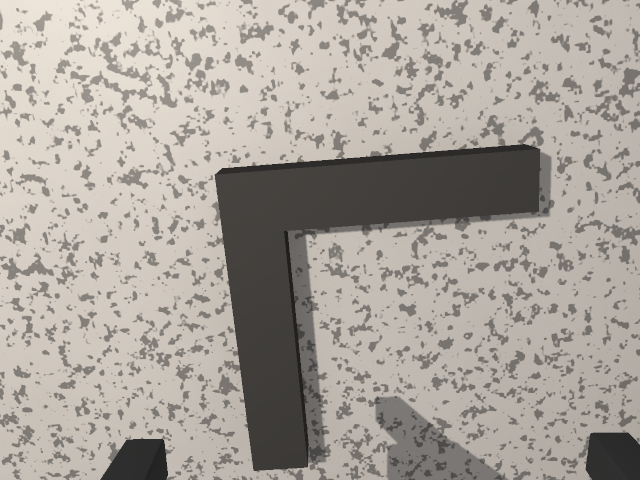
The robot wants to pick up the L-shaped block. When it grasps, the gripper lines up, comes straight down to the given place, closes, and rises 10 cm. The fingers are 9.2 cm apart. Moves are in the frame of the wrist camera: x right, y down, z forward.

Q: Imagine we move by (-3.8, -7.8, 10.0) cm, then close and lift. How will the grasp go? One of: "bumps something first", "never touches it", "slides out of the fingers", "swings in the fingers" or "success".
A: bumps something first

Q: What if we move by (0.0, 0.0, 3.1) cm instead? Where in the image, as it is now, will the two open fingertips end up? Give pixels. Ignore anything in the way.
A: (196, 415) and (534, 410)

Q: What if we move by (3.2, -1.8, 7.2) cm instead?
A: (316, 326) and (583, 322)
